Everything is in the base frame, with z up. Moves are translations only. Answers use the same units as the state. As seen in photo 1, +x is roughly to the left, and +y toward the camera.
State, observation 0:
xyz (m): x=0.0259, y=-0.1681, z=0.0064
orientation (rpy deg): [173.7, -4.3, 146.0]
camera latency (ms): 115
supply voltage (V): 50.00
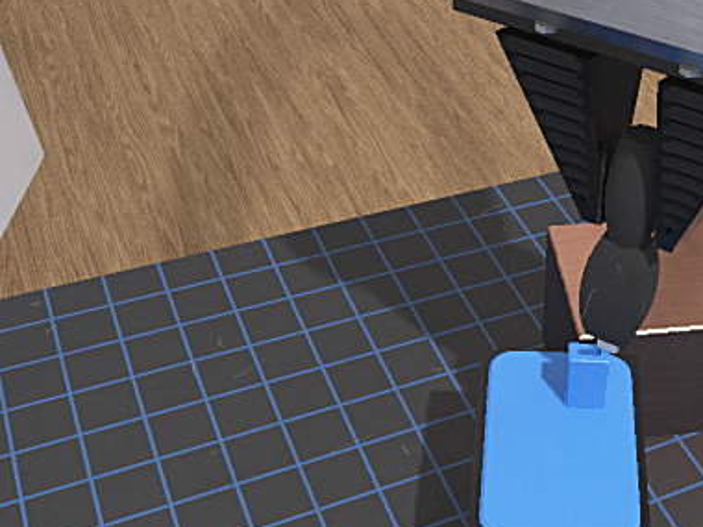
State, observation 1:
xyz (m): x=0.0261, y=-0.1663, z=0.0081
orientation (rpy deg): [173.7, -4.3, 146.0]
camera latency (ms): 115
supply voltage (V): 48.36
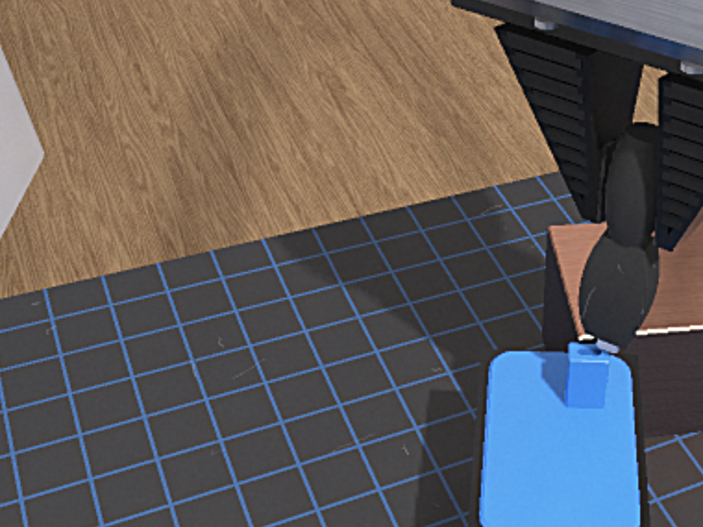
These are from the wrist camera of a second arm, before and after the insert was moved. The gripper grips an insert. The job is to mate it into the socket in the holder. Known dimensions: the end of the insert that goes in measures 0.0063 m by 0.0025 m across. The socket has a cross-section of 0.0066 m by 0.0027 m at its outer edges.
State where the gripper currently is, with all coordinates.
x=0.0261, y=-0.1663, z=0.0081

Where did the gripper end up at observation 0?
x=0.0259, y=-0.1681, z=0.0064

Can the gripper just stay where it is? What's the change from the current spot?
x=0.0000, y=0.0000, z=0.0000
